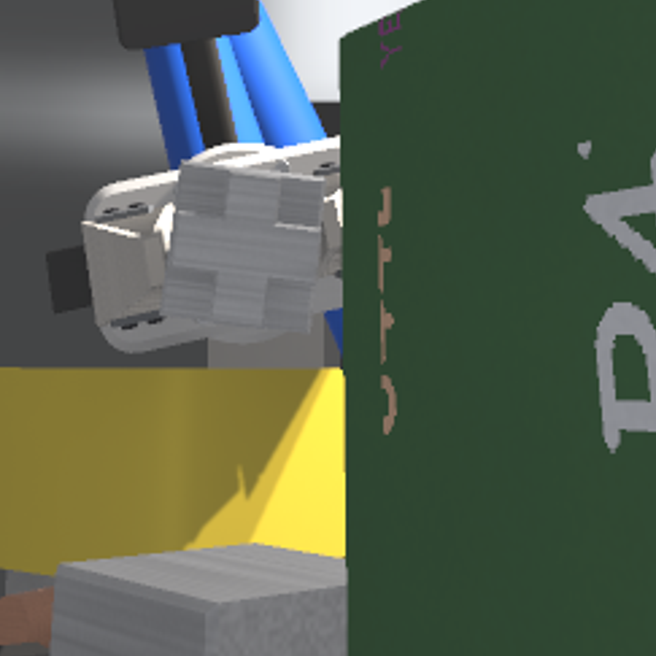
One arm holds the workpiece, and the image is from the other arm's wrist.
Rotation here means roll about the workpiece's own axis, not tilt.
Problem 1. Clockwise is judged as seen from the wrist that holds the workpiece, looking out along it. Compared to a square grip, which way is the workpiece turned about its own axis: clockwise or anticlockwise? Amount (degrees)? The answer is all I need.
anticlockwise, 18°

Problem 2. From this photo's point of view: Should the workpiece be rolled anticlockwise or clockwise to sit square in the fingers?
anticlockwise
